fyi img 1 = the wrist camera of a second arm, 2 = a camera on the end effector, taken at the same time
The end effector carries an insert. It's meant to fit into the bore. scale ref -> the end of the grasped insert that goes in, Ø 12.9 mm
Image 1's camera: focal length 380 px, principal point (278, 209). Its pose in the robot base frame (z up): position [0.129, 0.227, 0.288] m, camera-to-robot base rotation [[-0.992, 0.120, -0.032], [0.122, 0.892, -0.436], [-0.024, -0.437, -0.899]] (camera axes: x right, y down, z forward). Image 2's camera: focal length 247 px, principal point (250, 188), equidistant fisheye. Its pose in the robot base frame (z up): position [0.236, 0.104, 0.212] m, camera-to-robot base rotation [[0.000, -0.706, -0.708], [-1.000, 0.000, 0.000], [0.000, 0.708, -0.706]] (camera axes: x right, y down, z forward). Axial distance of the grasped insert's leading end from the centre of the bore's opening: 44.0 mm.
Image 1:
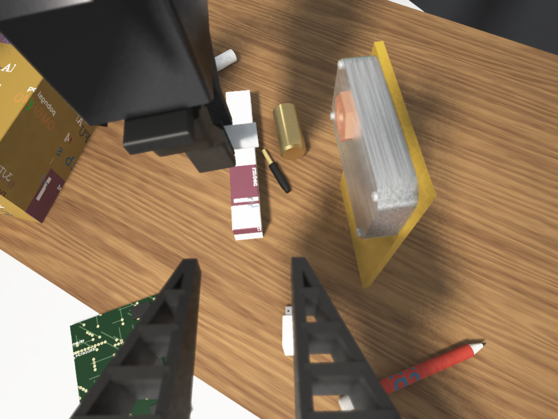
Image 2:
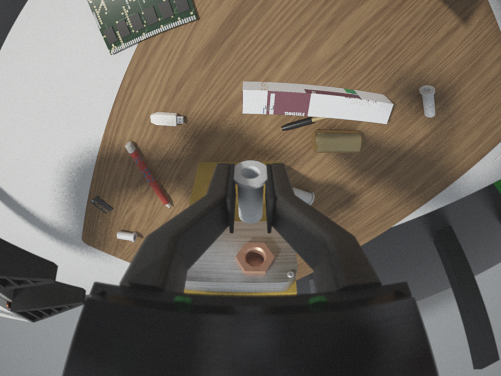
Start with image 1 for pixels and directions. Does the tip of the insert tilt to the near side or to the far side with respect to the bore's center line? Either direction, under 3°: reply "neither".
neither
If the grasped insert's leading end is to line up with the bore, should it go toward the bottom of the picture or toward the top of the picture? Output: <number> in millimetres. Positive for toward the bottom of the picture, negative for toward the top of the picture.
-3.8
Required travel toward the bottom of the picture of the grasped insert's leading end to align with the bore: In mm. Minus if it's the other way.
-3.8
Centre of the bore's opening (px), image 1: (339, 117)
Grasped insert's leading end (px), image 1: (257, 134)
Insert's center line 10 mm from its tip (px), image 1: (238, 136)
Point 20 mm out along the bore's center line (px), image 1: (302, 122)
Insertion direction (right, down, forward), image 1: [0.99, -0.12, 0.03]
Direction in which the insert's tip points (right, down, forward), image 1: [0.99, -0.12, 0.03]
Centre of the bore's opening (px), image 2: (254, 256)
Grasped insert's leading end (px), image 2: (250, 214)
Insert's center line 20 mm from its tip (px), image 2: (250, 188)
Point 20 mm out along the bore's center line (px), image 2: (255, 241)
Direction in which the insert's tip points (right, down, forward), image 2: [0.00, 0.71, 0.71]
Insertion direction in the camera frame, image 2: [0.00, 0.71, 0.71]
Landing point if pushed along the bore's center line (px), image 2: (250, 253)
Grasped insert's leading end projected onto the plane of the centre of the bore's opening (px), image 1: (340, 125)
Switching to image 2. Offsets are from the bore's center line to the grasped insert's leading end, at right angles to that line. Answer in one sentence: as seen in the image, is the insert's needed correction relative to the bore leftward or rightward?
Its needed correction is rightward.
